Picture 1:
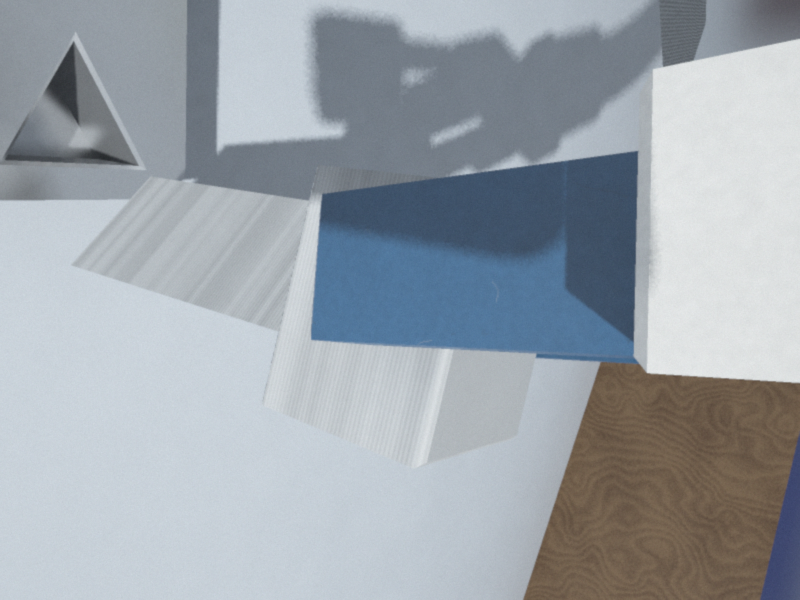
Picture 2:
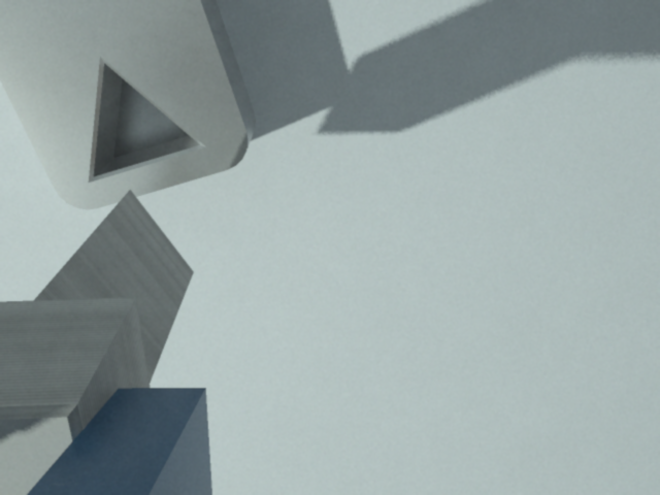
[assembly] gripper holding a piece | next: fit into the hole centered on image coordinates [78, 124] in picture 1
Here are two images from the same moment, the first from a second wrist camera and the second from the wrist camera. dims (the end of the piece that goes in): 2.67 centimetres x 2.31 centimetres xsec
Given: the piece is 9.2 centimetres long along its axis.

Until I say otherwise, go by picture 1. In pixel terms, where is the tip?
(135, 241)
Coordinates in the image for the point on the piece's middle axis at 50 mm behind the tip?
(296, 282)
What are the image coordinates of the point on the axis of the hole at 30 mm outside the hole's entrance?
(152, 132)
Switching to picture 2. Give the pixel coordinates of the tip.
(138, 246)
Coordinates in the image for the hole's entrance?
(132, 130)
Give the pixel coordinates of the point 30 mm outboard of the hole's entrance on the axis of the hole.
(98, 159)
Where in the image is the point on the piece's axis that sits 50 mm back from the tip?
(71, 351)
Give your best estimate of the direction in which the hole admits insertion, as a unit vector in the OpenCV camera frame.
[-0.03, -0.40, 0.92]
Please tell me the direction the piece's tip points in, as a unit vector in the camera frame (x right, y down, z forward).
[-0.03, -0.39, 0.92]
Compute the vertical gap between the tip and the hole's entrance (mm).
26 mm
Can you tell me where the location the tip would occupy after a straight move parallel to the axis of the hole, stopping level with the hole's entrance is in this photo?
(160, 211)
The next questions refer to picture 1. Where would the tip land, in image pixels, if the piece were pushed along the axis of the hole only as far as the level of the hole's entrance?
(75, 224)
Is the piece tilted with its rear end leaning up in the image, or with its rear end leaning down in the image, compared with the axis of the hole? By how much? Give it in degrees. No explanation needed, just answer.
up, 1°
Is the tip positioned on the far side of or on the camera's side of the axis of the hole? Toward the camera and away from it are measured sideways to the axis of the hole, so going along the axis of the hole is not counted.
far side
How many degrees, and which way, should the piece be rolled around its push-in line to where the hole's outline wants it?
15° counterclockwise.
